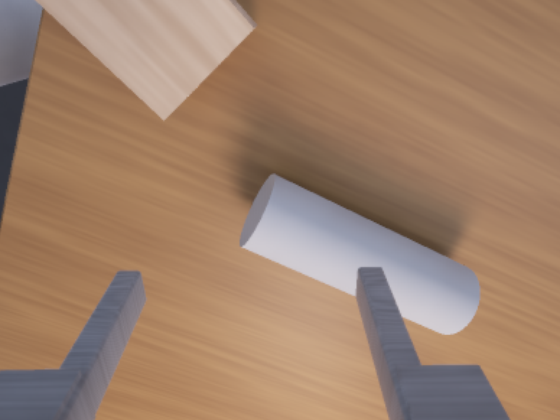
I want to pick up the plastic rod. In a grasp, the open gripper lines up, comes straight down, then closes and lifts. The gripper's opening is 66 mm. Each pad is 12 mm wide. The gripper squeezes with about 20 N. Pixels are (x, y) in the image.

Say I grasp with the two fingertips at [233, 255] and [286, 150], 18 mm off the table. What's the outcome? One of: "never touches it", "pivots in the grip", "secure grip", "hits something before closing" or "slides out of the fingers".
secure grip
